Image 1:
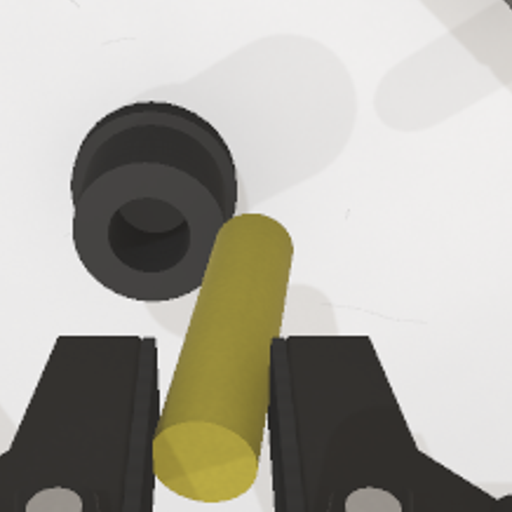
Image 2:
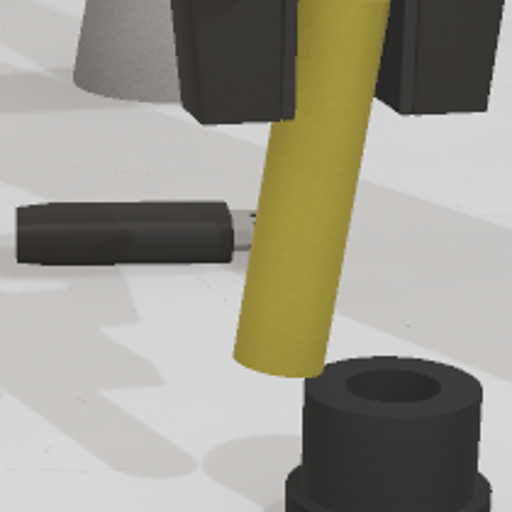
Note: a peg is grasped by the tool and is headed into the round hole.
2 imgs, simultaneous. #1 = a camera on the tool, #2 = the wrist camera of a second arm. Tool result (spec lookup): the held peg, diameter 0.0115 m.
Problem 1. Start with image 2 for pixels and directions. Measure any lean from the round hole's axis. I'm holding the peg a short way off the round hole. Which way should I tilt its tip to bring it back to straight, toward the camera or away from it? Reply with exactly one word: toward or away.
away
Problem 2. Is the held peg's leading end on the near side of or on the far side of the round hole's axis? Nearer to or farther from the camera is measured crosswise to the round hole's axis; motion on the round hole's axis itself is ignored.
Near side
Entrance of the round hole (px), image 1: (149, 236)
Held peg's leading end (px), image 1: (253, 249)
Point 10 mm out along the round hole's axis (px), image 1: (145, 270)
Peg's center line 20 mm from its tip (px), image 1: (235, 326)
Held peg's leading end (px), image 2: (278, 362)
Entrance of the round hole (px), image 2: (393, 385)
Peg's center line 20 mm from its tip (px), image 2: (305, 206)
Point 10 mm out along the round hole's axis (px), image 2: (396, 310)
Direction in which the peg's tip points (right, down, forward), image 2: [-0.16, 0.91, 0.38]
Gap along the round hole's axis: 4 mm
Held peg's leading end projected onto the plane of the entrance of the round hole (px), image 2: (277, 395)
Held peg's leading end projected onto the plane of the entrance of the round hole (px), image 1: (252, 234)
